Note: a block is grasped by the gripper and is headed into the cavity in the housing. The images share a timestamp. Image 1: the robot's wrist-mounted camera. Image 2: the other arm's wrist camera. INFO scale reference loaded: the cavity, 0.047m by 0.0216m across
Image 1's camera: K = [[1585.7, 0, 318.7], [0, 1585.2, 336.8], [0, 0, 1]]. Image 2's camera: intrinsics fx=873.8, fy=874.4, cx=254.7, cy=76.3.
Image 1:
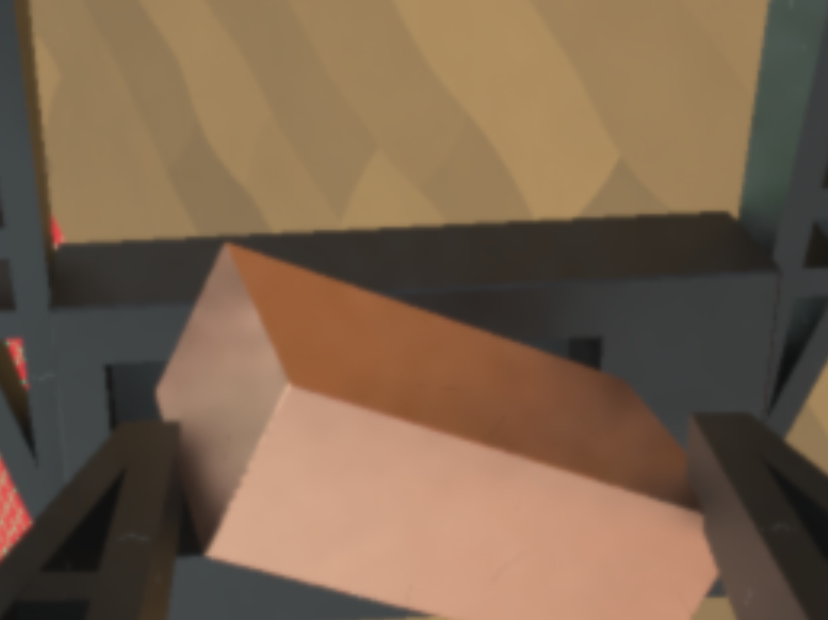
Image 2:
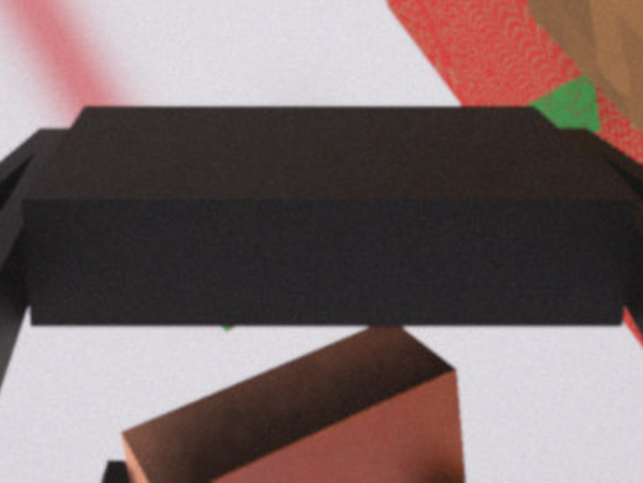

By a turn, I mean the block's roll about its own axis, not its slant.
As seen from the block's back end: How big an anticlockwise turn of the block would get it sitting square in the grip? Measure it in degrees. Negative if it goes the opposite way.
+27
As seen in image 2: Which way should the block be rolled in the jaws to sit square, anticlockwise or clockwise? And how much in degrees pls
27° clockwise
